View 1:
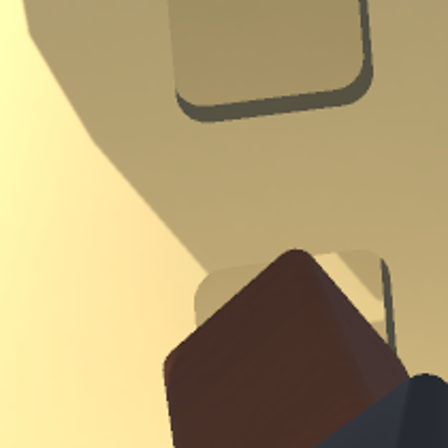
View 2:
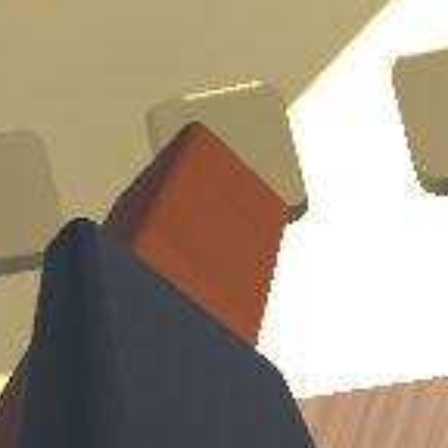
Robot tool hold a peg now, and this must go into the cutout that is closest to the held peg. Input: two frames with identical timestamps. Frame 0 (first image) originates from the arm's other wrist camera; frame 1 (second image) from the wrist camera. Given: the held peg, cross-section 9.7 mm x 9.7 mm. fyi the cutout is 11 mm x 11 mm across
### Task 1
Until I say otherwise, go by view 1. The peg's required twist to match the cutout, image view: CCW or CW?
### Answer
CW
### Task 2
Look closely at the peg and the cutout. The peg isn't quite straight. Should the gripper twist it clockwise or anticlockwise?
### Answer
clockwise
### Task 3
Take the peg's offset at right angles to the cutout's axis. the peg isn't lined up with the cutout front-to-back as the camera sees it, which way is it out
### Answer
forward, toward the camera
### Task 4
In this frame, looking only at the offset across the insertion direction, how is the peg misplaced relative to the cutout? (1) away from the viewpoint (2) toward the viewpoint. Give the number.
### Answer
2
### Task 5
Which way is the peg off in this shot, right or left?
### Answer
It's off to the left.
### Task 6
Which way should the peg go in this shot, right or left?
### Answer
It should go right.
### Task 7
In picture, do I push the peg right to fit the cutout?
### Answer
Yes
